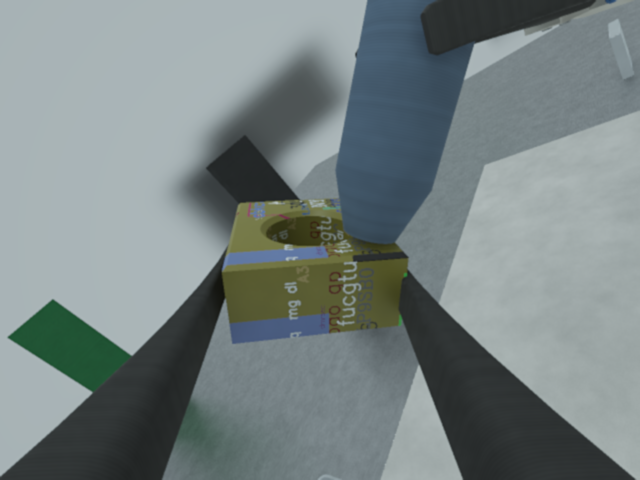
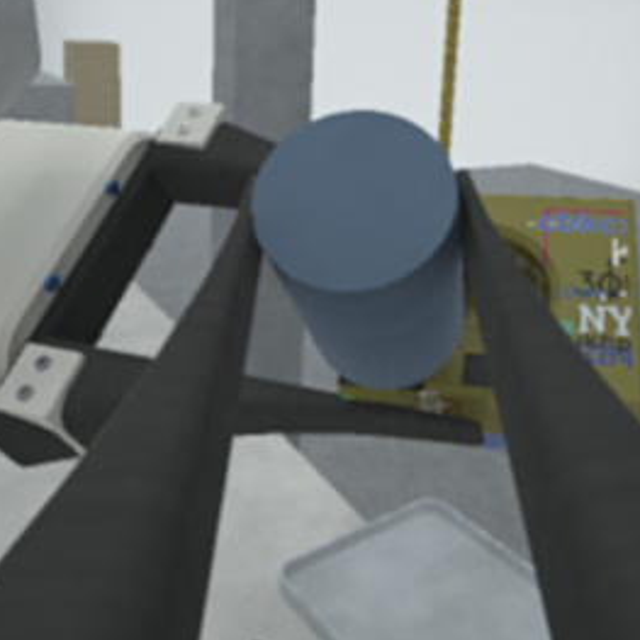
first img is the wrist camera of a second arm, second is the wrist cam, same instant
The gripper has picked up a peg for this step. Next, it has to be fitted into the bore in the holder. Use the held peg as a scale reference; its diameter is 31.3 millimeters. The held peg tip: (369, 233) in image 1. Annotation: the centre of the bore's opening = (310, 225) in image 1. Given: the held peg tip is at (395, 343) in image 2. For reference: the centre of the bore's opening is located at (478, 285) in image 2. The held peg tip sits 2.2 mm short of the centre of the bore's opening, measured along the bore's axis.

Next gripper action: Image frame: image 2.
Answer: Tilt the peg's tail end 11.1° farther from the camera, pivoting on its leading end. Shift the peg 20 mm right and 14 mm farther from the camera. Then push it straight in.
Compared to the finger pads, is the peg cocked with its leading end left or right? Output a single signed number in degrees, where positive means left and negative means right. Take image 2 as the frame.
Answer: -6.8
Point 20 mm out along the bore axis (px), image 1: (309, 173)
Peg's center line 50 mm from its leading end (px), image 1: (408, 73)
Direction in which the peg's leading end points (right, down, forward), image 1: [-0.17, 0.93, 0.33]
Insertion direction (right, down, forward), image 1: [0.01, 0.92, 0.40]
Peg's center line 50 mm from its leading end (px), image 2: (367, 245)
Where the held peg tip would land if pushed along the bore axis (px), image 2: (397, 348)
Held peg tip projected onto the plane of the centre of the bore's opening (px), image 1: (369, 239)
